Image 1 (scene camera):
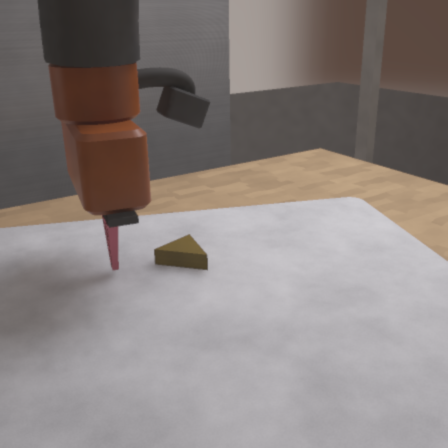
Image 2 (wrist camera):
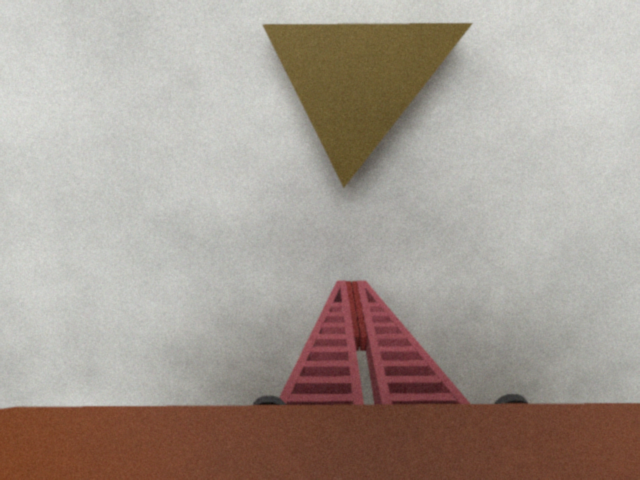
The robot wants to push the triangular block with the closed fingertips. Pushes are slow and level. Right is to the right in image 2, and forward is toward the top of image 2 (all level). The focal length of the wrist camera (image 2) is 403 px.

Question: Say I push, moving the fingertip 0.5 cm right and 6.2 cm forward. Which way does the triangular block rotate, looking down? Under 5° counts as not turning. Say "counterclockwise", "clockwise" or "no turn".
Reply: no turn
